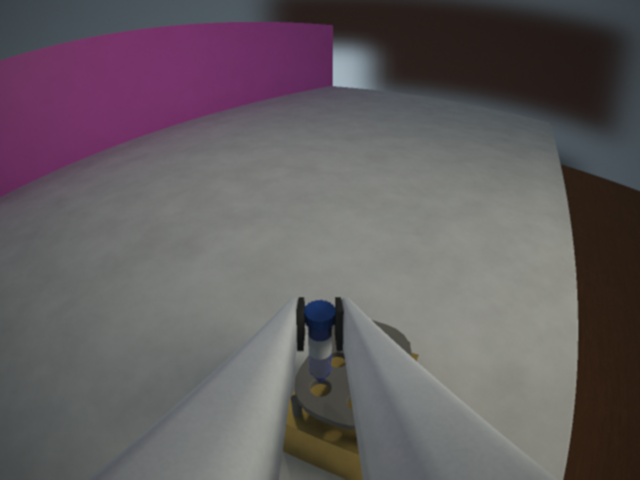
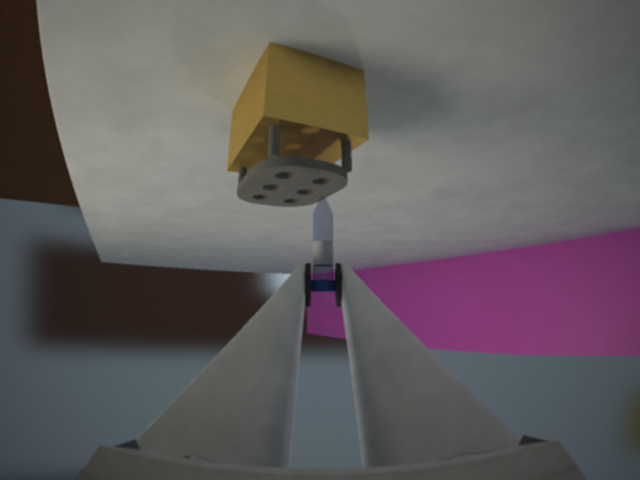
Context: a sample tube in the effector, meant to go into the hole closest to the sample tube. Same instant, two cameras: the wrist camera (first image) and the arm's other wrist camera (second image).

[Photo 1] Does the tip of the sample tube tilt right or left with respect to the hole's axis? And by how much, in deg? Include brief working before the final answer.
Tip at (320, 380)
30 mm back along its center line: (320, 336)
If it were straight, that would be at (319, 336)
The difference has a component of 0.3 px right
At about 2.6 px/mm, that's 0.3 / 2.6 = 0.1 mm
Its tail end leans asin(0.1 / 30) = 0° that way
So: 0°

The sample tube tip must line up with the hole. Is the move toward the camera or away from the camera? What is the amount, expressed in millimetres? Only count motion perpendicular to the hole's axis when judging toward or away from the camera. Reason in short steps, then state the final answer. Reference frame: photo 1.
Photo 1: tip at (320, 380), hole at (320, 387)
Photo 2: tip at (322, 197), hole at (322, 181)
Let g be the gap along the axis, d the offset away from photo 1's camera, and s the offset to the right in photo 1
s ≈ -0.1 mm
In photo 1 it looks 3.2 mm out along the axis: 0.55 g + 0.83 d = 3.2
In photo 2 it looks 7.3 mm out along the axis: 0.94 g + 0.33 d = 7.3
Solving: g = 8.4 mm, d = -1.7 mm
So: Away, 1.7 mm

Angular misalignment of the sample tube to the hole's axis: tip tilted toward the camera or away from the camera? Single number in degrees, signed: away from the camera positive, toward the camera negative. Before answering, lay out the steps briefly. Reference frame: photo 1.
If it were straight, the sample tube would be seen about 35° from end-on
It's seen about 34° from end-on
Its tail end leans 35 - 34 = 1° toward the camera, so its tip points away from the camera
So: 1
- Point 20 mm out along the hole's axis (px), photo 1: (320, 361)
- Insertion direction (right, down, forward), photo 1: [0.01, 0.85, 0.53]
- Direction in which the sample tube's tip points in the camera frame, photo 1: [0.00, 0.84, 0.54]
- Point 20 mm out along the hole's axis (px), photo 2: (323, 221)
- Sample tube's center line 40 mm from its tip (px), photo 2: (323, 282)
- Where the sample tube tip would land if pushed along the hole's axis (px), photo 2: (322, 180)
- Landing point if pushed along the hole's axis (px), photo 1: (320, 390)

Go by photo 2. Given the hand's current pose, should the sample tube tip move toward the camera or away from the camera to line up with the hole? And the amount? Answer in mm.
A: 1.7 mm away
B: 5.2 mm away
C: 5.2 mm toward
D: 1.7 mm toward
A

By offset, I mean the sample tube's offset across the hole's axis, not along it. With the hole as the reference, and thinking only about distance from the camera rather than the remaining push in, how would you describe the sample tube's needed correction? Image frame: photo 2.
Further from the camera
